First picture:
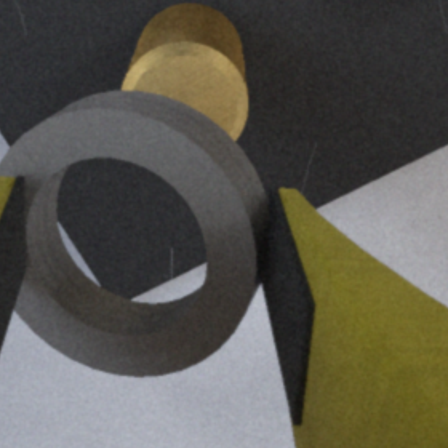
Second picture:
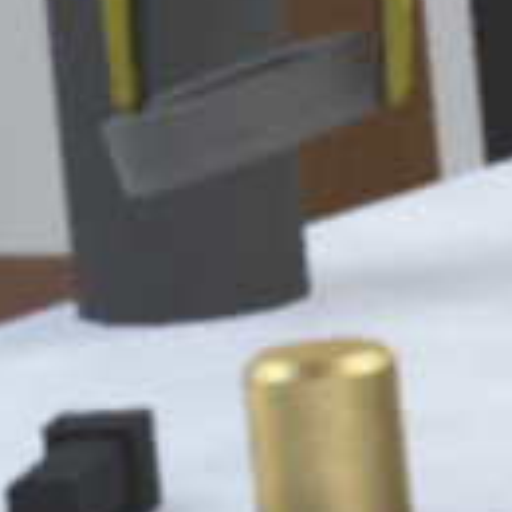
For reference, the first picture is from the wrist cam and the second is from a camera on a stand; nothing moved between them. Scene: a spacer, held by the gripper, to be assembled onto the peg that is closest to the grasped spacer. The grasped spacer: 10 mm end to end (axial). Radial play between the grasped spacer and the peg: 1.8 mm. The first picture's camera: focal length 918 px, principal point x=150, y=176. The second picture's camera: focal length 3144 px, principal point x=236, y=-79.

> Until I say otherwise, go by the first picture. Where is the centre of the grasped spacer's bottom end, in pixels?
x=138, y=221
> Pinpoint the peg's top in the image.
x=183, y=108
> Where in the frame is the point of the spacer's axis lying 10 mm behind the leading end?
x=114, y=248
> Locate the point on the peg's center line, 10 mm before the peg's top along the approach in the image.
x=181, y=125
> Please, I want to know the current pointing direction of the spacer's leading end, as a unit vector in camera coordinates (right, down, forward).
[0.32, -0.32, 0.89]
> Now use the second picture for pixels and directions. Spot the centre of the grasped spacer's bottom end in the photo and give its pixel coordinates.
x=257, y=145
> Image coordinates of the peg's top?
x=317, y=350
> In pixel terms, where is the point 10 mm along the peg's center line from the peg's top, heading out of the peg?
x=311, y=282
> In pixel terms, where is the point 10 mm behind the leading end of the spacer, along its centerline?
x=233, y=80
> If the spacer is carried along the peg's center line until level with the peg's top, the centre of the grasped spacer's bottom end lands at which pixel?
x=279, y=364
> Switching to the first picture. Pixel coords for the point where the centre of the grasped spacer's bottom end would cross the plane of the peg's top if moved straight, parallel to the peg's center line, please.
x=152, y=151
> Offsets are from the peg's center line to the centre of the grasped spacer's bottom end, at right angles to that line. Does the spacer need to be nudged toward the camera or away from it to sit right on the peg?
Toward it
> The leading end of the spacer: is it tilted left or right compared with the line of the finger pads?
right
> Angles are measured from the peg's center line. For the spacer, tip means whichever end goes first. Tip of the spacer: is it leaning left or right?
Right.
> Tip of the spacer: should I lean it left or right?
Left.
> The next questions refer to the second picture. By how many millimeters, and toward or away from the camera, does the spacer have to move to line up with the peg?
8 mm away from the camera.
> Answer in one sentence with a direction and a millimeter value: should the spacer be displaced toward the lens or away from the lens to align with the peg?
It should be displaced 8 mm away from the lens.
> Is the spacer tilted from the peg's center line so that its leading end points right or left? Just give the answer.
right
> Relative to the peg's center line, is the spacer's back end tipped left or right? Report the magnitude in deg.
15° left
